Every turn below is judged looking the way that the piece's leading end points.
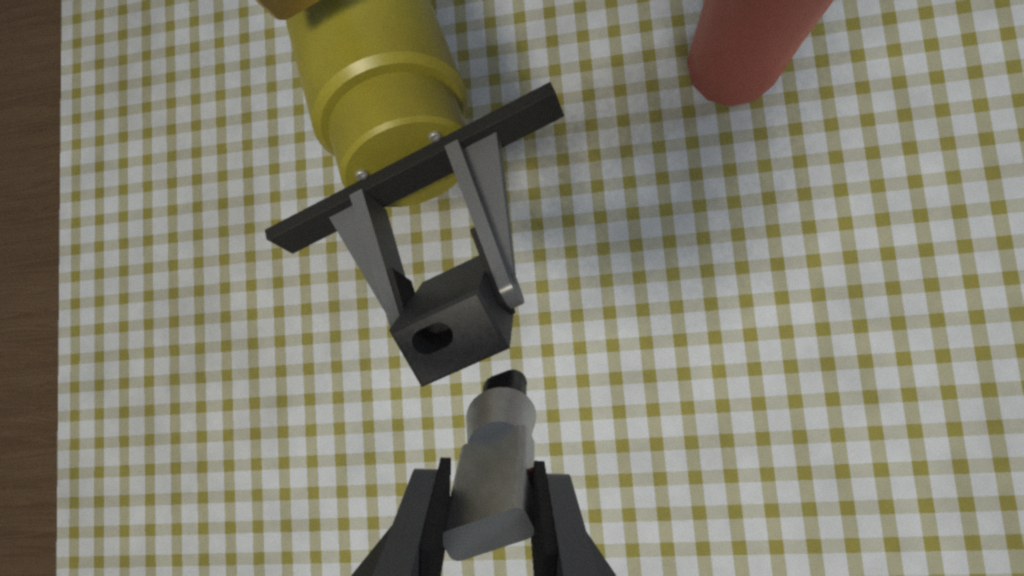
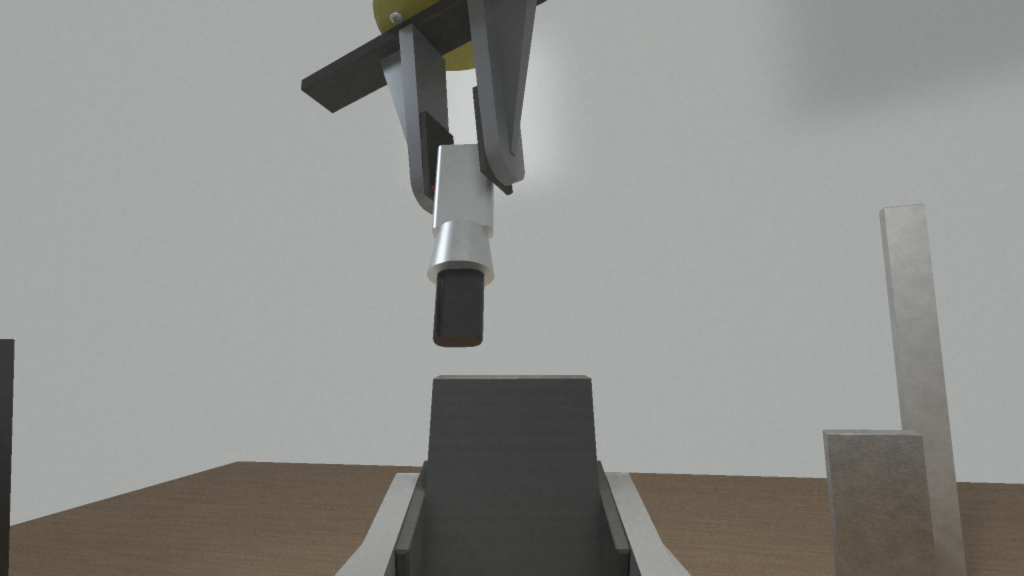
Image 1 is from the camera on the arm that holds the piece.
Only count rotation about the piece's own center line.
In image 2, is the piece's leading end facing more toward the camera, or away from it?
Toward
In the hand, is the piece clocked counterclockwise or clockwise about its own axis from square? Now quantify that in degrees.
Counterclockwise, 26 degrees
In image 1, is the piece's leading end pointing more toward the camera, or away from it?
Away
